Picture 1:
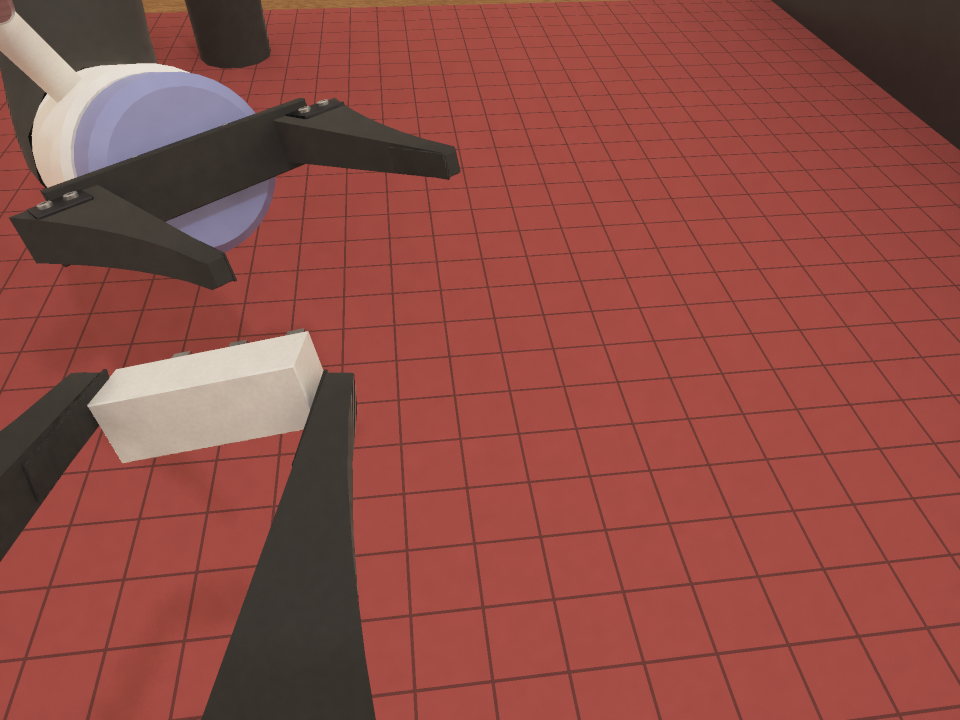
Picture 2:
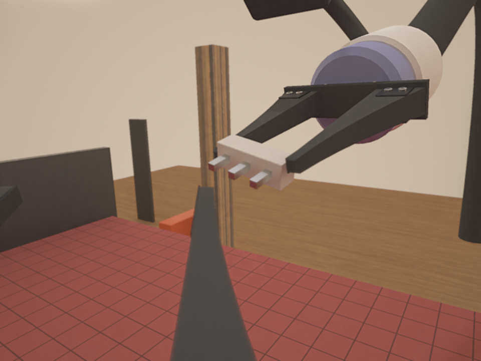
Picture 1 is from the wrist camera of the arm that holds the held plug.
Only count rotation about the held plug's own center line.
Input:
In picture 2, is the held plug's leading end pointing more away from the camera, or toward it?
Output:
Toward
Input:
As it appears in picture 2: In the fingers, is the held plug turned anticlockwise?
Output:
No
